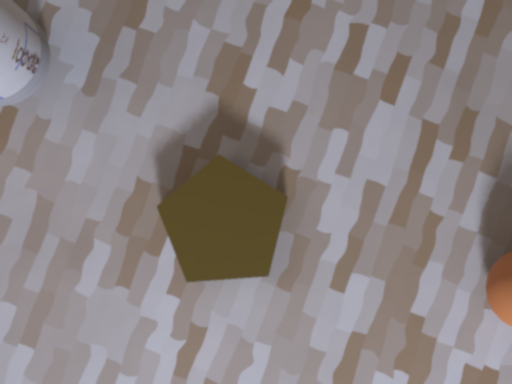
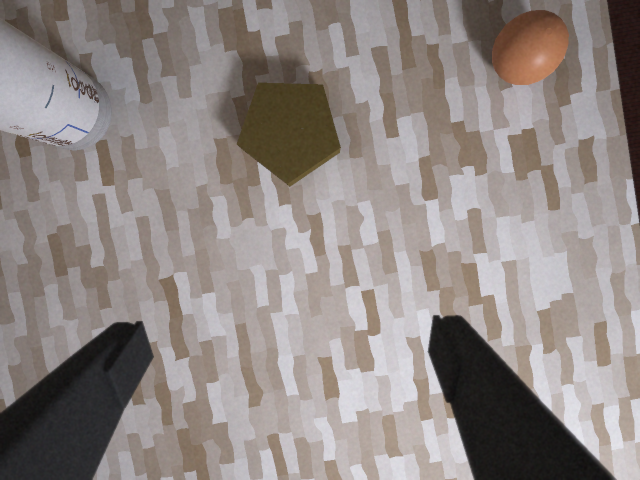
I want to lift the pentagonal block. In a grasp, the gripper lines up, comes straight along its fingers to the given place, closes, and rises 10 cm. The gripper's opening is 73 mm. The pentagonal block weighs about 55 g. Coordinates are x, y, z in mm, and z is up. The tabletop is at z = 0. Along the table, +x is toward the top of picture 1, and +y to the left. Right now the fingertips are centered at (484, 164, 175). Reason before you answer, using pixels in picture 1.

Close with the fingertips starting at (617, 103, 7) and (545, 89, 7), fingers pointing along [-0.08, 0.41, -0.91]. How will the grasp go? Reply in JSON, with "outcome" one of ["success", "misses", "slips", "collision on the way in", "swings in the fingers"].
Open fingertips: (270, 147) and (296, 275)
Their height above the table: 7 mm
Way in: clear.
The fingers overlap it by 11 mm from their tips.
They meet a corner or a slope.
That's too steep for friction to hold.
Answer: {"outcome": "slips"}
